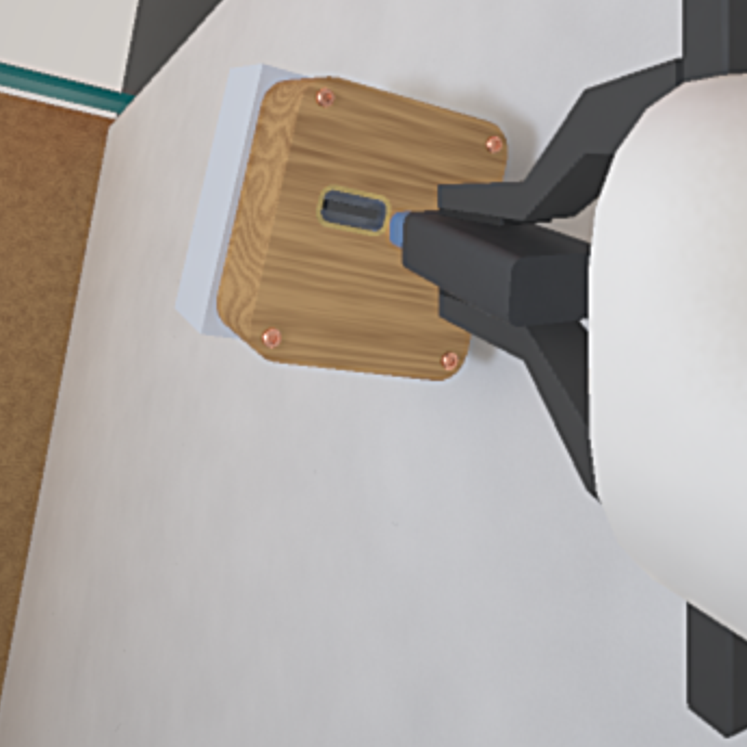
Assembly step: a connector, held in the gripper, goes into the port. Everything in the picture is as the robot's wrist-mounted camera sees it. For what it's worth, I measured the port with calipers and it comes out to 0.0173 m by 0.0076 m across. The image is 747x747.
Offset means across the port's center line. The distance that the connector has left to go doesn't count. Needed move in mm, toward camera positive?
5.8 mm
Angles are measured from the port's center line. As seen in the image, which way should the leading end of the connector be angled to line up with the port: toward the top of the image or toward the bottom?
bottom
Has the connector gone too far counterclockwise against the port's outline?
Yes
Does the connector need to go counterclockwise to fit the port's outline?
No
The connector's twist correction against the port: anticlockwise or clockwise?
The twist correction is clockwise.
